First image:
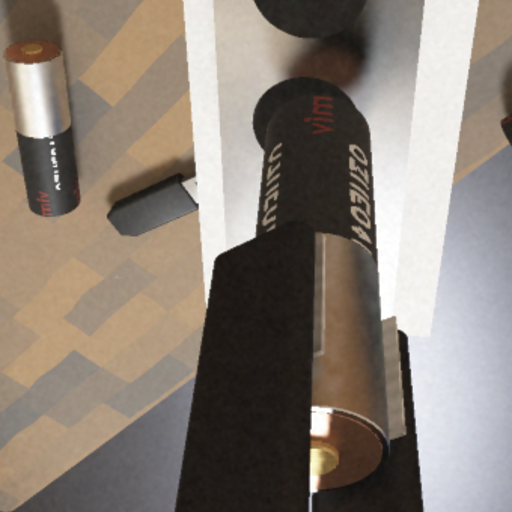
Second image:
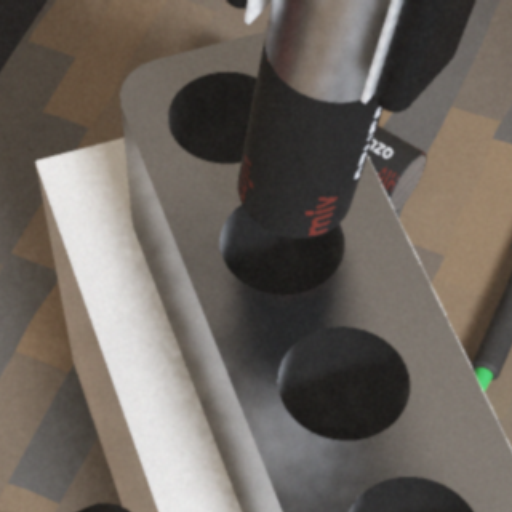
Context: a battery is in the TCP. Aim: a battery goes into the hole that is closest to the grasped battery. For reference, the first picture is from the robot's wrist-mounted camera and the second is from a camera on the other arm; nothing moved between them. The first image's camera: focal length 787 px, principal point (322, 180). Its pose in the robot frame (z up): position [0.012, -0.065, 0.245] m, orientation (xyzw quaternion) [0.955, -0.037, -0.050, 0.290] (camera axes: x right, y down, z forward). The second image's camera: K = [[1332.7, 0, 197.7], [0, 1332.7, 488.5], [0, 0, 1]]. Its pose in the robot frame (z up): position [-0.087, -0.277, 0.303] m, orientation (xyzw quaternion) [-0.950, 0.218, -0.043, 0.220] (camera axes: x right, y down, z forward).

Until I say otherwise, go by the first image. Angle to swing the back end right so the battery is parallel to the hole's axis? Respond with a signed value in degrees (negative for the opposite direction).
-5
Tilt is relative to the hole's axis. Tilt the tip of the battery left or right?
Right
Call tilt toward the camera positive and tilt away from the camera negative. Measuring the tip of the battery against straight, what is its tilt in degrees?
+5°
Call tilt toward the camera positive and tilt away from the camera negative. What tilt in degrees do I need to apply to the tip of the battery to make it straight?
-5°
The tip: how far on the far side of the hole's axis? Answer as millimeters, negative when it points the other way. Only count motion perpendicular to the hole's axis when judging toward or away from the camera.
-3.8
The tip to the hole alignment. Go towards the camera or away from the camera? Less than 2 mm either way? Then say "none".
Away
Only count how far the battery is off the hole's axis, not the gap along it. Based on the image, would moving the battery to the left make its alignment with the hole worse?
No
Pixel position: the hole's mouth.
(306, 126)
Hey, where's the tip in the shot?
(318, 136)
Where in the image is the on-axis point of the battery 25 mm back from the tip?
(316, 222)
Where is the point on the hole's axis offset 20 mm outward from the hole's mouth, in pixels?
(297, 177)
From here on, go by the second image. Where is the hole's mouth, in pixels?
(282, 242)
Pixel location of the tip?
(295, 189)
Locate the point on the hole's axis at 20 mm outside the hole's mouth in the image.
(287, 172)
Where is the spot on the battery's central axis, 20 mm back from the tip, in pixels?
(312, 120)
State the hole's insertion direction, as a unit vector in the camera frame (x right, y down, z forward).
[0.01, 0.44, 0.90]
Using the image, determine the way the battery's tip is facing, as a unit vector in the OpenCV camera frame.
[-0.08, 0.36, 0.93]
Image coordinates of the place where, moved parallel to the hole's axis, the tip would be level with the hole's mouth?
(292, 223)
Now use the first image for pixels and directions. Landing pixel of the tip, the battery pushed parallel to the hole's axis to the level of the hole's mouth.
(321, 112)
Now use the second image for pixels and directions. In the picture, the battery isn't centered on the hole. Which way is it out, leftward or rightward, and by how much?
Rightward, 1.6 mm
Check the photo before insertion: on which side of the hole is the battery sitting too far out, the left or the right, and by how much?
The right, 1.6 mm
